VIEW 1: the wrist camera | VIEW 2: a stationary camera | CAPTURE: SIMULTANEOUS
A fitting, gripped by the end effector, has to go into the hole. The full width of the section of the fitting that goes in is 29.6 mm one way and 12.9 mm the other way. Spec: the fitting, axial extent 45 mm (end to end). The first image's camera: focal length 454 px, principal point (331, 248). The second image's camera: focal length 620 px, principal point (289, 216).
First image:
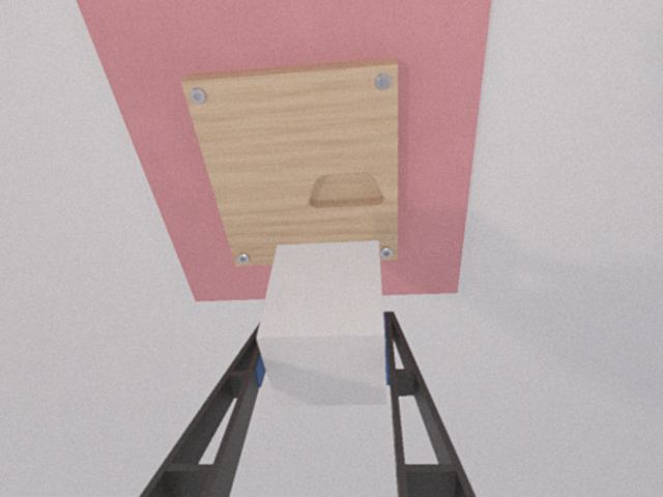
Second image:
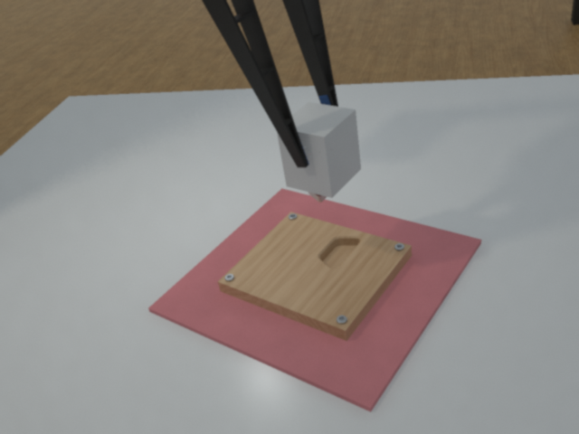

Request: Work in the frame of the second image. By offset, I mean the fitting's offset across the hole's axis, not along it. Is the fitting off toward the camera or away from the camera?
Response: toward the camera

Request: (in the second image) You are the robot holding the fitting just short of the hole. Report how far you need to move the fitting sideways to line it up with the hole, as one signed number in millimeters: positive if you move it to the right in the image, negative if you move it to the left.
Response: +2.6 mm
